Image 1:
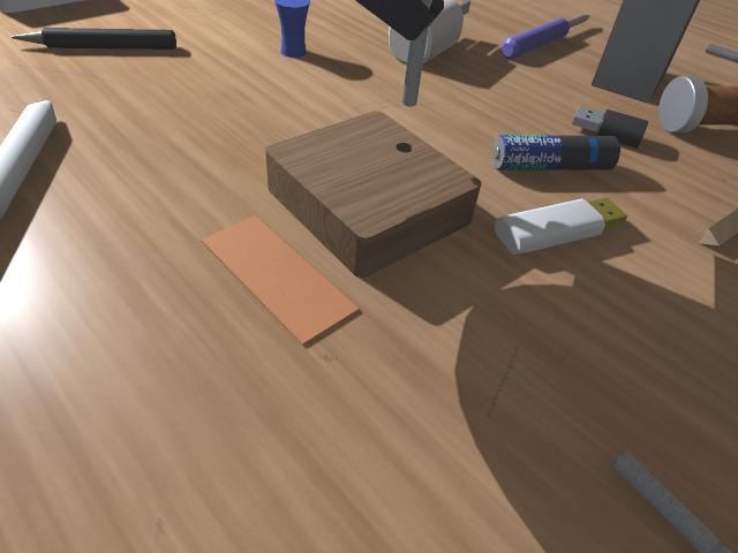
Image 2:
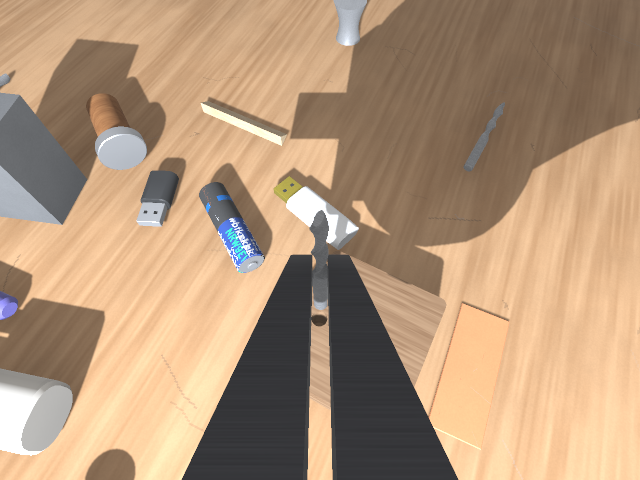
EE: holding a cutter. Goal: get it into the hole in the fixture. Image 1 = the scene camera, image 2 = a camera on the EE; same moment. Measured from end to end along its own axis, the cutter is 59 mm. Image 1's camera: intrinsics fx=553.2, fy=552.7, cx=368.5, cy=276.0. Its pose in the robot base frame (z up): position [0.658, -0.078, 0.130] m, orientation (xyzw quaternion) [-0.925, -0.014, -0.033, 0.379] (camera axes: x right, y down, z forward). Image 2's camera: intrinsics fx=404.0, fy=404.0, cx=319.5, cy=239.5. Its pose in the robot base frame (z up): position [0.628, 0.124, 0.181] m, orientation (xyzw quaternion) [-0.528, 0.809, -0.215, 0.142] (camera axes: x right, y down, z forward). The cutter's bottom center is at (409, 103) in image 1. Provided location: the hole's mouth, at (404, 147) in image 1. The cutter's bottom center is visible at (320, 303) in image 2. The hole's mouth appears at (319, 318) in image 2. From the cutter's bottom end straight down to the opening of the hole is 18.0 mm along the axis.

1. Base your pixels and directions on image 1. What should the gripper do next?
It's lined up and straight, so push it straight in.
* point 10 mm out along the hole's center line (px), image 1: (407, 123)
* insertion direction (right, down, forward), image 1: [-0.07, 0.70, 0.71]
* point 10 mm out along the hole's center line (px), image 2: (319, 310)
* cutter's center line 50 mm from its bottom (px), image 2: (319, 237)
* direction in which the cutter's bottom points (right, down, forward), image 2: [0.01, 0.50, 0.86]
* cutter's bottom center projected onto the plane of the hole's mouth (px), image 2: (320, 319)
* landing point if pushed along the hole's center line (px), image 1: (403, 148)
